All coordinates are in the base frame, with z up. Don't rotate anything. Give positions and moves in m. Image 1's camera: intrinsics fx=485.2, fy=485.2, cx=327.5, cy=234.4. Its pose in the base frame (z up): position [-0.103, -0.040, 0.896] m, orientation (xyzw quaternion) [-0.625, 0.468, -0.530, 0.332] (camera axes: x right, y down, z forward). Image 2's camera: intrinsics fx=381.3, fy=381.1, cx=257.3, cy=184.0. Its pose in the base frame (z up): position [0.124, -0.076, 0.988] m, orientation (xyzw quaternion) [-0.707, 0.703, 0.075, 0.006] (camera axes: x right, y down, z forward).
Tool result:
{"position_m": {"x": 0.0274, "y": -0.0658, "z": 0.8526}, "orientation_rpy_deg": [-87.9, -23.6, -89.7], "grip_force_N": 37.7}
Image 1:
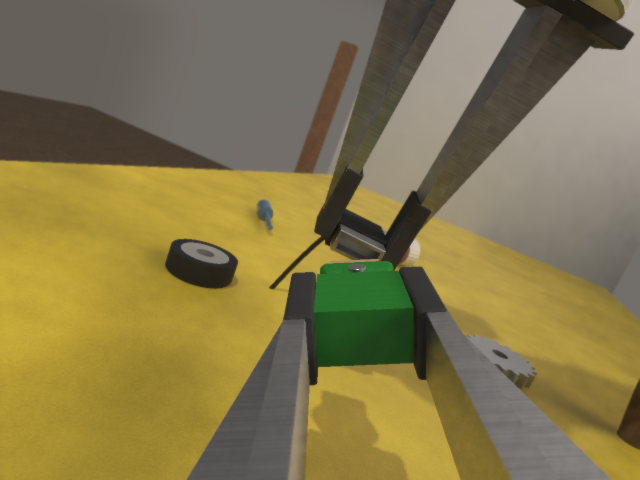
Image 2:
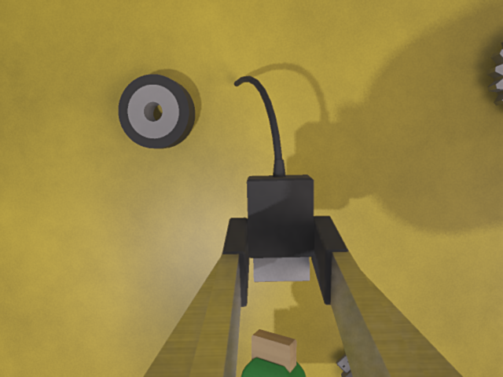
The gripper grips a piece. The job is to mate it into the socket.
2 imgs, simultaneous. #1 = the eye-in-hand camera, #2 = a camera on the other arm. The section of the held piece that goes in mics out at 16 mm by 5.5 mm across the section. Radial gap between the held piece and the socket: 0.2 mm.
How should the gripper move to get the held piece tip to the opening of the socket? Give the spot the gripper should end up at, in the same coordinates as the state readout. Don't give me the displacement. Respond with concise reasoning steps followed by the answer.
Now at {"x": 0.0274, "y": -0.0658, "z": 0.8526}
Move by {"x": 0.0230, "y": -0.0026, "z": 0.0003}
x: 0.0274 + 0.0230 = 0.0504
y: -0.0658 - 0.0026 = -0.0684
z: 0.8526 + 0.0003 = 0.8529
Final answer: {"x": 0.0504, "y": -0.0684, "z": 0.8529}
